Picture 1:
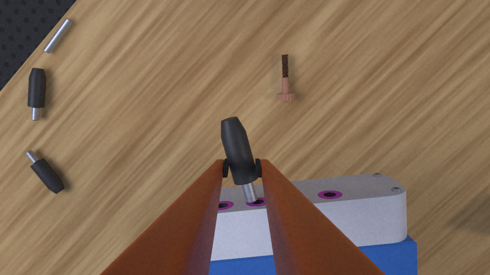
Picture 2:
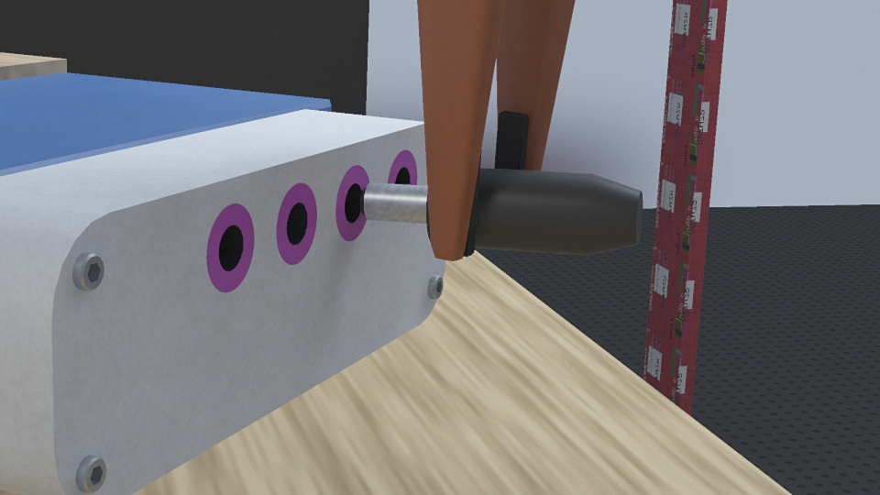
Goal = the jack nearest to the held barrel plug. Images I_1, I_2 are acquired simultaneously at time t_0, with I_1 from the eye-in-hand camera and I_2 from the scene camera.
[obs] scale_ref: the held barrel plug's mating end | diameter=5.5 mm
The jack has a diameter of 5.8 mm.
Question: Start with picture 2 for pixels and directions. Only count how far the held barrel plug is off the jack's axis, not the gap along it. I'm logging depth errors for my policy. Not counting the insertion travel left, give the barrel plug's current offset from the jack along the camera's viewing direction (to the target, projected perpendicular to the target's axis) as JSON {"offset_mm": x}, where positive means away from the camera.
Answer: {"offset_mm": 2.5}
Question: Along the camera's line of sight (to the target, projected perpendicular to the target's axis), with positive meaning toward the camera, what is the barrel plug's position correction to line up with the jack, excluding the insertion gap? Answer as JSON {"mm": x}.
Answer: {"mm": 2.5}
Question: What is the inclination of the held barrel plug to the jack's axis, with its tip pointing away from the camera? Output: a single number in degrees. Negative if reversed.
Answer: -8.3
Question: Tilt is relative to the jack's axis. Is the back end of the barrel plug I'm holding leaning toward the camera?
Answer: No.
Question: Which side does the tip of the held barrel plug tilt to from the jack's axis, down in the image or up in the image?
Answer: Down
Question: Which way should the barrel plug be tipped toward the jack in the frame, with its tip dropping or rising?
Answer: rising
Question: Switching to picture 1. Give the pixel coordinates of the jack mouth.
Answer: [257, 201]
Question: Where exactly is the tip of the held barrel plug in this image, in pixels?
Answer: [252, 201]
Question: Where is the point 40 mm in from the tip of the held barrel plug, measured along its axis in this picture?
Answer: [229, 119]
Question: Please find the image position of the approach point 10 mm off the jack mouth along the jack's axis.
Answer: [255, 181]
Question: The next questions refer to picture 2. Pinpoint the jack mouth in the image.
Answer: [353, 203]
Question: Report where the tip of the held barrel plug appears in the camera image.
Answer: [363, 201]
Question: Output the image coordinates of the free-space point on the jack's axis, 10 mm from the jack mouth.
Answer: [416, 211]
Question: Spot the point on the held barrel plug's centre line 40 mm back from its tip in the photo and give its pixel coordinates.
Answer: [637, 217]
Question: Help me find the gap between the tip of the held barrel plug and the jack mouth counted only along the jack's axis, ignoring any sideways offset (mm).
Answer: 0.5 mm
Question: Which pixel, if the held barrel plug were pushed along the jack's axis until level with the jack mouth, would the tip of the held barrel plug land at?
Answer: [361, 200]
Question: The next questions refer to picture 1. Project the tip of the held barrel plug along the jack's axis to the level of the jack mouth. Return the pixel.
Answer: [252, 202]
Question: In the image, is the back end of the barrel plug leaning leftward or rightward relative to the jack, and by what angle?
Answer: Leftward, 9.0°
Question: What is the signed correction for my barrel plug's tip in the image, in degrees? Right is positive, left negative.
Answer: -9.0°
